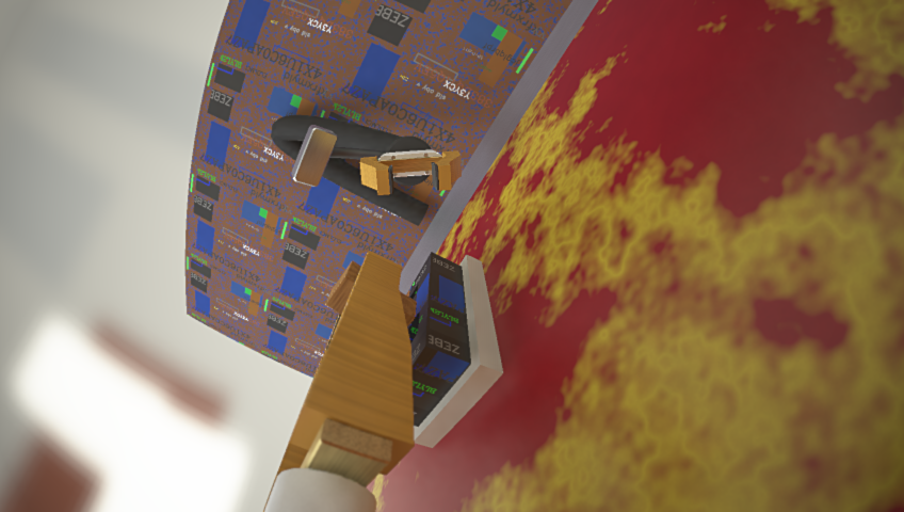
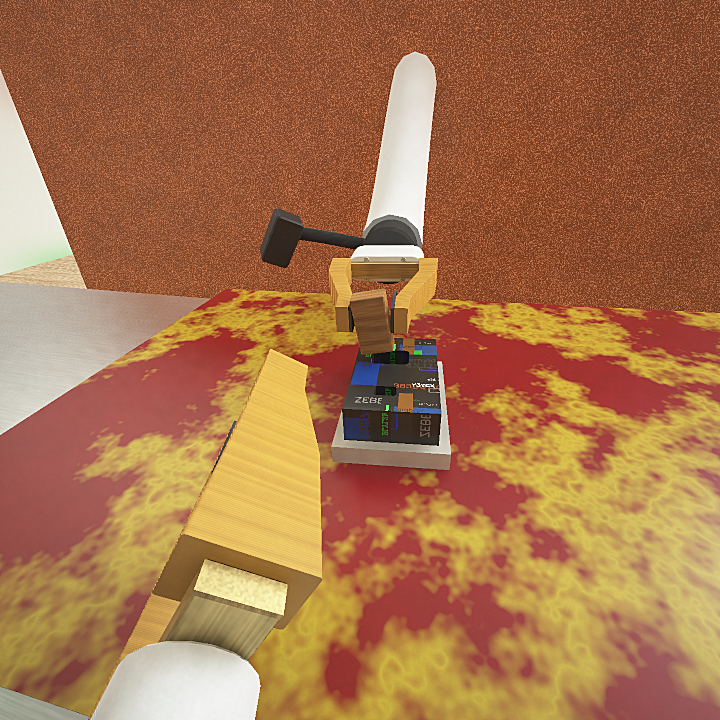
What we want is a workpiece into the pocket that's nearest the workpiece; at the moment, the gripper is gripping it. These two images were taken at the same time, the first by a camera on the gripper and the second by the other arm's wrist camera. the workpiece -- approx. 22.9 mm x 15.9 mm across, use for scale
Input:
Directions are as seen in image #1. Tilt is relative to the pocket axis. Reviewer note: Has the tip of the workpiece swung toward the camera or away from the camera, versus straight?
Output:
The tip has swung 6° away from the camera.

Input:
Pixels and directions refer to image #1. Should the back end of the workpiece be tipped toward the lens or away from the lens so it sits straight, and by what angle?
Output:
Away from the lens, 6°

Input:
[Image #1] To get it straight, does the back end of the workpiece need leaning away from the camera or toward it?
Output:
Away from the camera

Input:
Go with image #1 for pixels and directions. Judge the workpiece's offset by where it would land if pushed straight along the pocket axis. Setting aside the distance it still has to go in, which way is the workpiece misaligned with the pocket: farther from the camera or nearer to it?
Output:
Nearer

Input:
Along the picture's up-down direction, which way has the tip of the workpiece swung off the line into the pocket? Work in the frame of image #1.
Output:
Downward

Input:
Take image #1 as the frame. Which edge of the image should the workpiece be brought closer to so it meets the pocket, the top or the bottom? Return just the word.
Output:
bottom
